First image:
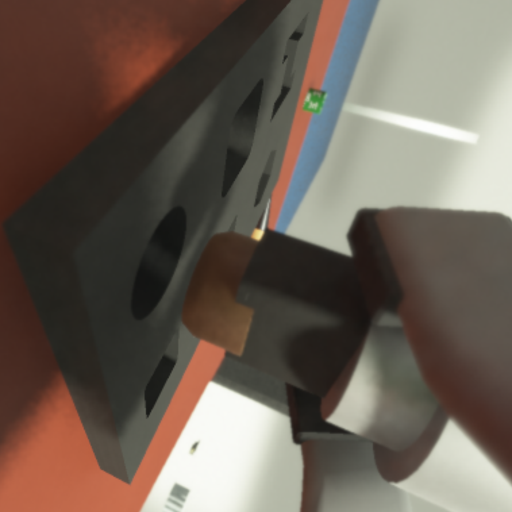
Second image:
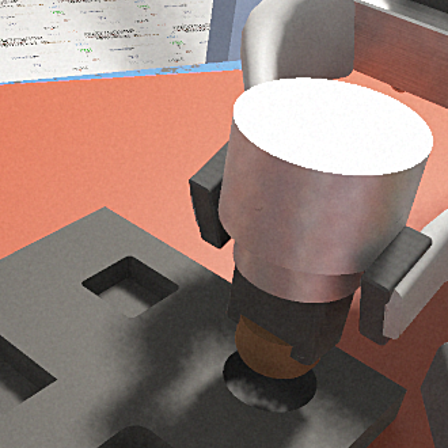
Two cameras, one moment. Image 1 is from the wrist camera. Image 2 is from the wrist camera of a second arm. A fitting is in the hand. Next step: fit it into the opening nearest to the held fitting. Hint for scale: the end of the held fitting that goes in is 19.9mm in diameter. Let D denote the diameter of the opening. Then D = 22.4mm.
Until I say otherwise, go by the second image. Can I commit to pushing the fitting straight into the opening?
Yes. It's lined up and straight, so slide it straight in.
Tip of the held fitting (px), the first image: (202, 278)
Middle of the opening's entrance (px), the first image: (161, 263)
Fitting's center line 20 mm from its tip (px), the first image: (310, 320)
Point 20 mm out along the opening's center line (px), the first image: (264, 302)
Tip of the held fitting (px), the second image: (276, 352)
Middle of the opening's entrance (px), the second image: (269, 377)
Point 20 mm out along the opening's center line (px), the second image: (285, 313)
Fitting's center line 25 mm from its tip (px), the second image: (297, 265)
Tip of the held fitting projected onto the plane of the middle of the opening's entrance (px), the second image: (270, 377)
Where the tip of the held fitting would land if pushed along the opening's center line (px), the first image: (161, 263)
